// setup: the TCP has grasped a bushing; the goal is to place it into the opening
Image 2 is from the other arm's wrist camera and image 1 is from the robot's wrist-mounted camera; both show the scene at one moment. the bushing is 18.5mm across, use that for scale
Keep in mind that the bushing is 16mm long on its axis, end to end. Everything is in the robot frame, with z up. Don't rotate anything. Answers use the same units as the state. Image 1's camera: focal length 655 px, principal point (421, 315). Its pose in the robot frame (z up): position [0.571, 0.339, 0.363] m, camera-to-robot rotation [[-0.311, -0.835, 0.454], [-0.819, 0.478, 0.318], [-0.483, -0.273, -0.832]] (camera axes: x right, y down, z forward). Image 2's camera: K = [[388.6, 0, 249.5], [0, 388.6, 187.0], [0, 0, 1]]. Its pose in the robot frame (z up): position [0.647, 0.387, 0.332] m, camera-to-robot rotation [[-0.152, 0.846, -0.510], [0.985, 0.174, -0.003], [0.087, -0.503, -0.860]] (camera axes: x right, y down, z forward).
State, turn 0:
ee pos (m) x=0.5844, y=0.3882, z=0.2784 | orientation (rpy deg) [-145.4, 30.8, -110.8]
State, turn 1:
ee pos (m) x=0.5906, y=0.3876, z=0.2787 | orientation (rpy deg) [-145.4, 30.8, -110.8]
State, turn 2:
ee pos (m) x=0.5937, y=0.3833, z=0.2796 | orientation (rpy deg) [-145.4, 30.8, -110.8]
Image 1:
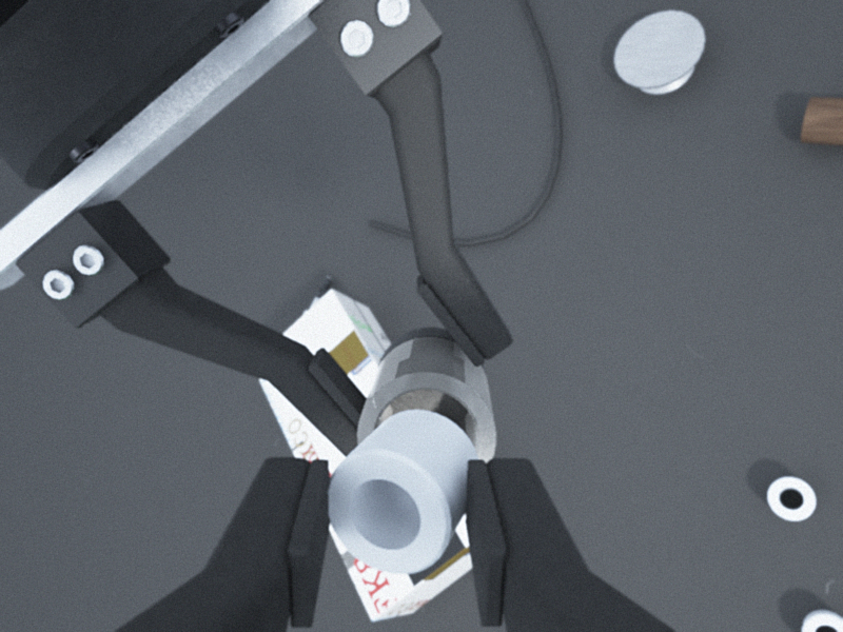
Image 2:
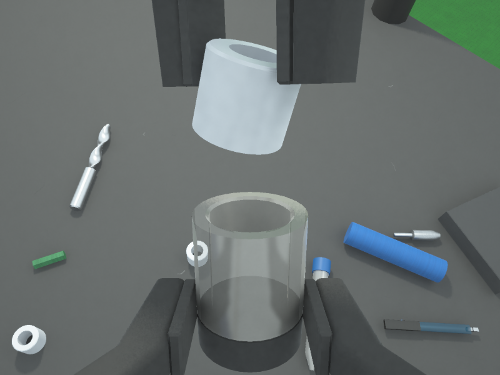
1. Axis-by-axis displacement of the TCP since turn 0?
x=0.0093, y=-0.0049, z=0.0012
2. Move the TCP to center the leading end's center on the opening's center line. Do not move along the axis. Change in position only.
x=-0.0026, y=0.0022, z=-0.0016
